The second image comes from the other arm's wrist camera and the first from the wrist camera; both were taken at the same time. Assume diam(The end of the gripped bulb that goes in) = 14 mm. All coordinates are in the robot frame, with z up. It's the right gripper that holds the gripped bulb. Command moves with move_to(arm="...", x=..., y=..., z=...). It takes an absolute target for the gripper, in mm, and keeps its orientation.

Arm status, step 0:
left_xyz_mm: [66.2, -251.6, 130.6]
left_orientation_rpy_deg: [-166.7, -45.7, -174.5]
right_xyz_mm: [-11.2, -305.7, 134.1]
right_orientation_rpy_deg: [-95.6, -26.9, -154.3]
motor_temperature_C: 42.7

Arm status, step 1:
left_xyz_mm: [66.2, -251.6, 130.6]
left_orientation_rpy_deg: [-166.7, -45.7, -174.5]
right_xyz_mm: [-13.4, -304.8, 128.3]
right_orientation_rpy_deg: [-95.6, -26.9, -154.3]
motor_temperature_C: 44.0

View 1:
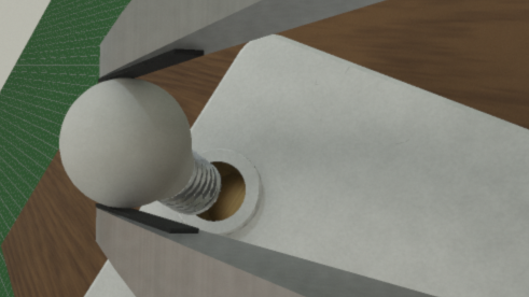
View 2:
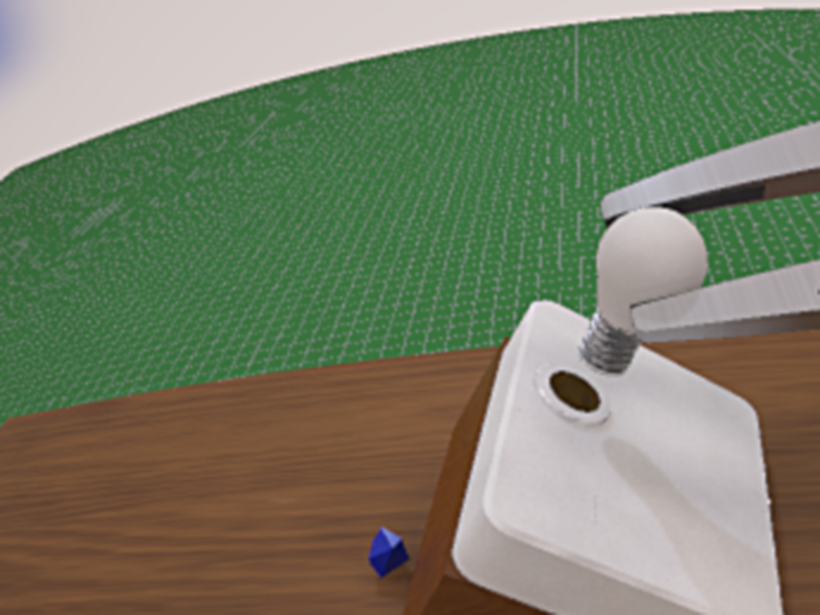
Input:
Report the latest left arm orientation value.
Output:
[-166.7, -45.7, -174.5]

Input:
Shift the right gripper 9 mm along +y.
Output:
move_to(arm="right", x=-13.4, y=-295.8, z=128.3)
